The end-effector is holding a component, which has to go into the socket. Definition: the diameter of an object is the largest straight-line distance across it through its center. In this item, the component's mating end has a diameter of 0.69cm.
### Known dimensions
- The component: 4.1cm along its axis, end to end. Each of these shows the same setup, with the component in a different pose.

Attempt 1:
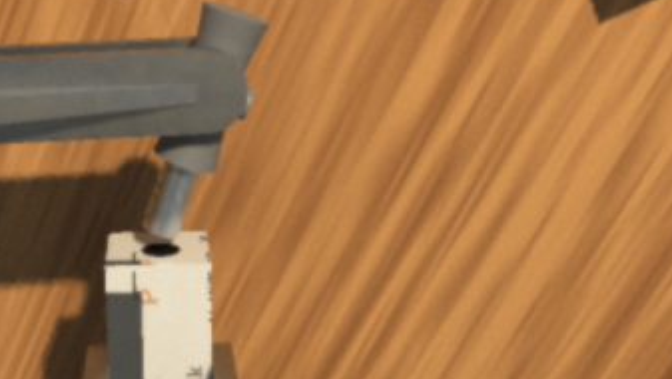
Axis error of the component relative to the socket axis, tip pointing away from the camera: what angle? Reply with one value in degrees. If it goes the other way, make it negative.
2.1

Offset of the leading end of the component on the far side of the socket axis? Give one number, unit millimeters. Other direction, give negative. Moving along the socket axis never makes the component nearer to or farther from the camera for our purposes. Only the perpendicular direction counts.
0.1

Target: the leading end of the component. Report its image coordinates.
(160,229)

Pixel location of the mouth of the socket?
(160,249)

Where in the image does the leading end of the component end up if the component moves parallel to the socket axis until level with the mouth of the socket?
(160,249)

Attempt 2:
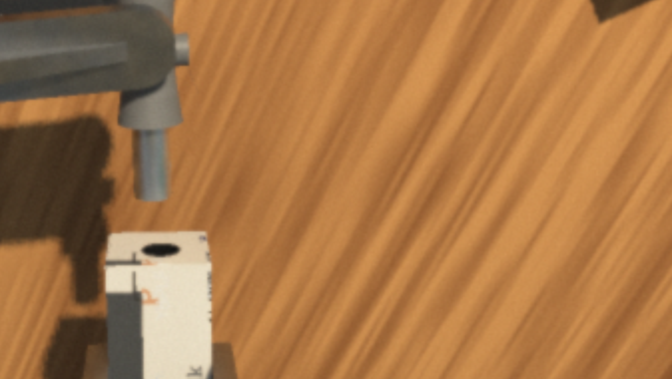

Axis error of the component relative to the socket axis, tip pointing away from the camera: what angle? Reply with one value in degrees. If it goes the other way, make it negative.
0.8

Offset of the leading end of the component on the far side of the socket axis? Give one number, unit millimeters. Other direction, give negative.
4.2

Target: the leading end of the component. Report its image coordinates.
(153,196)

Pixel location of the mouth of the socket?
(160,249)

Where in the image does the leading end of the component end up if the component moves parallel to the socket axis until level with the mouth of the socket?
(154,241)

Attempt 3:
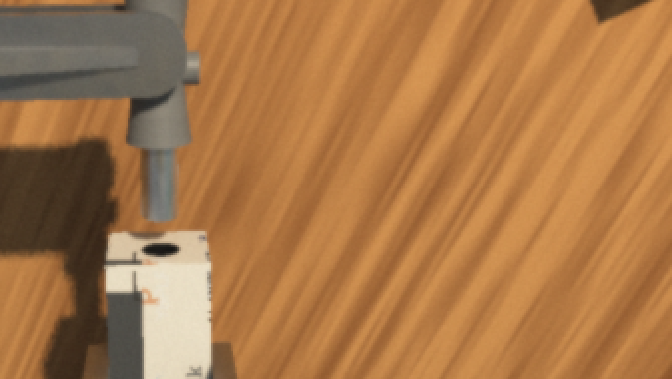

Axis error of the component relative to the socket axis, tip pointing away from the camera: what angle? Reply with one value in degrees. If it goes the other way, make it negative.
0.0

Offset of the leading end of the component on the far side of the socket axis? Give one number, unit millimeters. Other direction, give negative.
0.0

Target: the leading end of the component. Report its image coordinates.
(160,216)

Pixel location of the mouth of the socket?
(160,249)

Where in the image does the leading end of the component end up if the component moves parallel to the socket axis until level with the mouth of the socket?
(160,249)

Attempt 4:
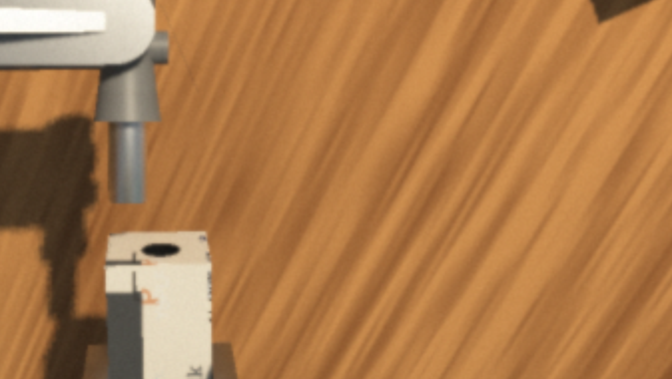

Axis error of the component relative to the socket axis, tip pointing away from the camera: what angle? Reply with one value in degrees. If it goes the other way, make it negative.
-12.2

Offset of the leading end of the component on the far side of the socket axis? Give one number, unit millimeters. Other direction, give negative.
-3.5

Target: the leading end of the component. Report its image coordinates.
(128,201)

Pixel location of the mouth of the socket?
(160,249)

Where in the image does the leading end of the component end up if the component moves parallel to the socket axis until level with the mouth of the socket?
(129,257)

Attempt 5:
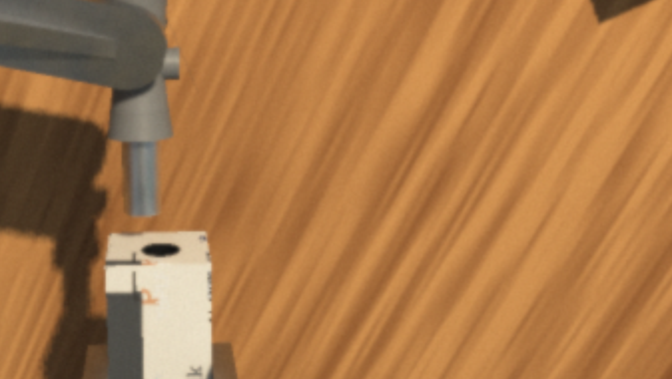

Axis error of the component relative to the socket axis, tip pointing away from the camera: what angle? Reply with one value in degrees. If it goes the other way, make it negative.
-3.6

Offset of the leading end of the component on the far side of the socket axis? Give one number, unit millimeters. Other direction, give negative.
1.9

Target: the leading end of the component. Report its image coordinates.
(142,212)

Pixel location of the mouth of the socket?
(160,249)

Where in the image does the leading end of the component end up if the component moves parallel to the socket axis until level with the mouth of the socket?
(143,246)

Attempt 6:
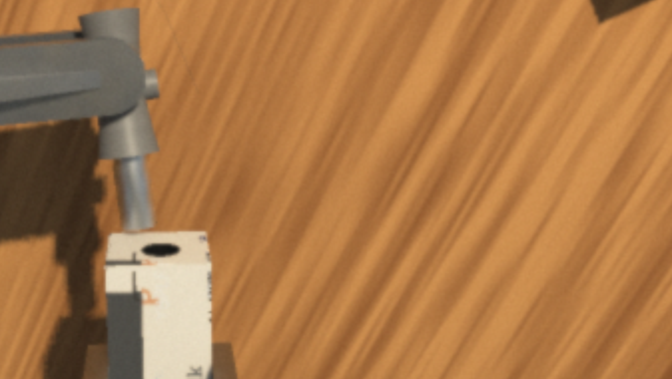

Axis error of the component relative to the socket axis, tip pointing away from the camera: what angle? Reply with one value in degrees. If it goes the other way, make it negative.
-11.0

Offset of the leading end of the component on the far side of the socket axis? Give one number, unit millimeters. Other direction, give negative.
9.9

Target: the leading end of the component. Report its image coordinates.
(139,227)

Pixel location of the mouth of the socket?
(160,249)

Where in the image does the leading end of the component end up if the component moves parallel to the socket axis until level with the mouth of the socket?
(139,231)
